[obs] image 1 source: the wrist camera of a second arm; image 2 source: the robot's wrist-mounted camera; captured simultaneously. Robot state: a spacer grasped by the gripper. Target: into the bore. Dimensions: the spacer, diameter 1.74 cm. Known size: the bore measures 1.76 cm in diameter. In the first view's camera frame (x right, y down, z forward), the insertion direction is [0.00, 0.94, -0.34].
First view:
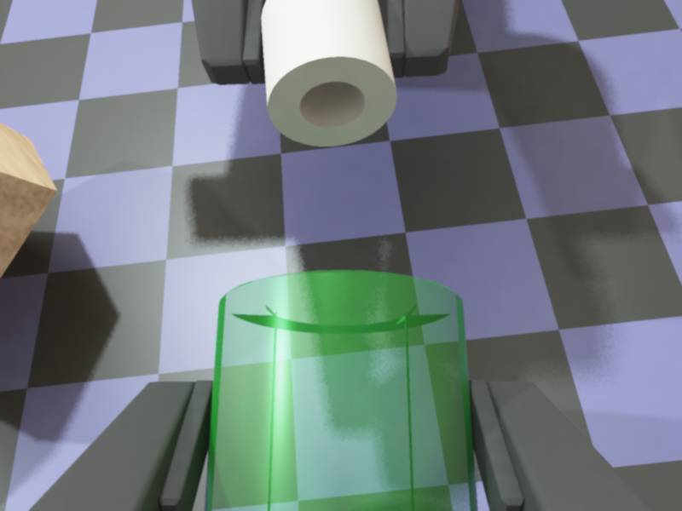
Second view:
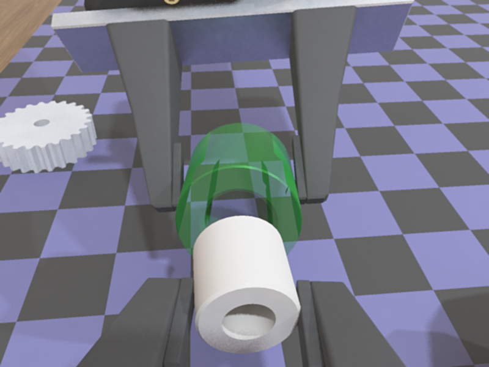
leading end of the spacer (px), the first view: [332, 105]
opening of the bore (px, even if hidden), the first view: [340, 307]
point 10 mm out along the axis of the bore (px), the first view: [340, 238]
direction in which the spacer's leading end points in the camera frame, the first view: [0.11, 0.88, -0.47]
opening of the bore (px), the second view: [238, 223]
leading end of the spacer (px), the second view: [238, 251]
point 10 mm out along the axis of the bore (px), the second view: [237, 246]
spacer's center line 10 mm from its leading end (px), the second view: [244, 290]
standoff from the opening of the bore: 25.4 mm
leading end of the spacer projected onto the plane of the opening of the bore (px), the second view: [240, 190]
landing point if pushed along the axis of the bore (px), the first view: [331, 286]
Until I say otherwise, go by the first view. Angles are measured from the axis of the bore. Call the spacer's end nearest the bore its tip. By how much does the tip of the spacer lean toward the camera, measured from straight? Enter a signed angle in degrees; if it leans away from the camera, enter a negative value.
8.2°
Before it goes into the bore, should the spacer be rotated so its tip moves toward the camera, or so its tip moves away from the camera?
It should be rotated so its tip moves away from the camera.
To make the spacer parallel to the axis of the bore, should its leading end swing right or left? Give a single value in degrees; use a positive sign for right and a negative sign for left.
-6.3
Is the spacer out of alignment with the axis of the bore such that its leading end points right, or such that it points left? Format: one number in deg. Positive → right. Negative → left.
6.3
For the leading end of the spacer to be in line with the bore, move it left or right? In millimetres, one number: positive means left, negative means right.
-1.2
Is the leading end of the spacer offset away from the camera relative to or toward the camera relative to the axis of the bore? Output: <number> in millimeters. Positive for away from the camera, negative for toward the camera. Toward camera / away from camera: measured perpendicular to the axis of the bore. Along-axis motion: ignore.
-9.5
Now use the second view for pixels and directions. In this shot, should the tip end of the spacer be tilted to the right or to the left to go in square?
It should be tilted to the right.
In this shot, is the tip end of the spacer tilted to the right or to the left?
It's tilted to the left.
